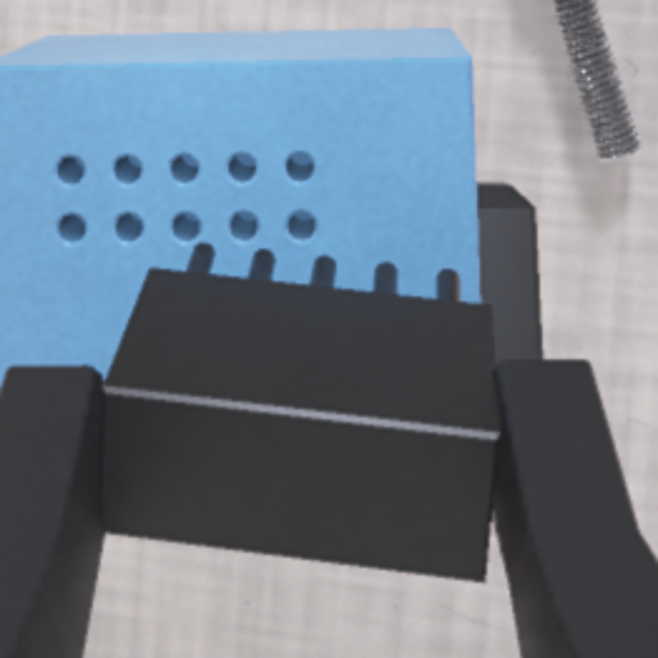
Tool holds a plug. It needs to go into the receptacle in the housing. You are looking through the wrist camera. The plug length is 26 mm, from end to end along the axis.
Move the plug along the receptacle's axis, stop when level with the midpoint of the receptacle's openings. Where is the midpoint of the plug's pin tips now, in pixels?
[324, 276]
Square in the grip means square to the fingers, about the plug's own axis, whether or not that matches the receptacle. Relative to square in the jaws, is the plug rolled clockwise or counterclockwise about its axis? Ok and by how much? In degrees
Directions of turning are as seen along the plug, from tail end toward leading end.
5° clockwise
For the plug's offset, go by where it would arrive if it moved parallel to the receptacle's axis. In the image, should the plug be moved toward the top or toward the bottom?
Top
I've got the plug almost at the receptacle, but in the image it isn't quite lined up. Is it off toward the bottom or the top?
bottom
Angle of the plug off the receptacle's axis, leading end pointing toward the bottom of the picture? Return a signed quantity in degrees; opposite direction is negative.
-14
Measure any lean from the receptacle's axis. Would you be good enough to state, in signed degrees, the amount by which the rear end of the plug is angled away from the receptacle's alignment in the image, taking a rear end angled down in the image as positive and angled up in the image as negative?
+14°
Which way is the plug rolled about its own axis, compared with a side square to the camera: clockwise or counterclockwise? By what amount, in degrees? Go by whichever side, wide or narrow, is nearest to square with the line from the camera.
5° counterclockwise
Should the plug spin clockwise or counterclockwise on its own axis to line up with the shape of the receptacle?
Counterclockwise
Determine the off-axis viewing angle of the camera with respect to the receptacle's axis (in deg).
13
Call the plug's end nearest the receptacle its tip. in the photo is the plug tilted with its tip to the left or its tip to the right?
right
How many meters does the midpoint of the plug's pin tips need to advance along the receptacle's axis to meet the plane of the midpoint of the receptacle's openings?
Can't tell exactly when looking along the axis: probably 0.000 to 0.010 m. A look from the side would help.
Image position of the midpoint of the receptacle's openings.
[185, 199]
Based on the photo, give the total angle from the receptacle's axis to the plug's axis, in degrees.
14
